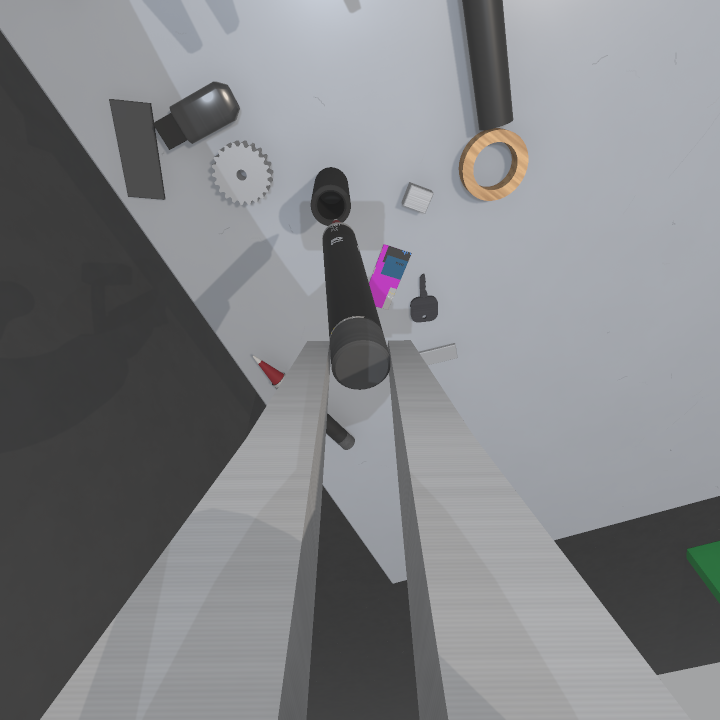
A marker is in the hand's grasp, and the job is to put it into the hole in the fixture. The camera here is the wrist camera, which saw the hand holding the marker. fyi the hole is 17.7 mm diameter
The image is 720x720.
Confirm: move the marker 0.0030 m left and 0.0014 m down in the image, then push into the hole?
Not yet. Swing the marker's rear end 2.6° left, pivoting on its leading end. Then make that move, and guide it straight in.
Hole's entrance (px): (330, 206)
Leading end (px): (335, 220)
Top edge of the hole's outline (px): (330, 191)
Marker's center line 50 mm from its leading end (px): (340, 249)
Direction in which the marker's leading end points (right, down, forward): [-0.10, -0.55, 0.83]
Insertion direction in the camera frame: [-0.05, -0.55, 0.83]
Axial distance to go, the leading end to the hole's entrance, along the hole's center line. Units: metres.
Can't tell exactly from nearly end-on: roughly 0.0210 to 0.0500 m. A side view would settle it.
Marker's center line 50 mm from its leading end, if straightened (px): (335, 250)
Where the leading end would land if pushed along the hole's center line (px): (335, 203)
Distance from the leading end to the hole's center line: 0.0033 m
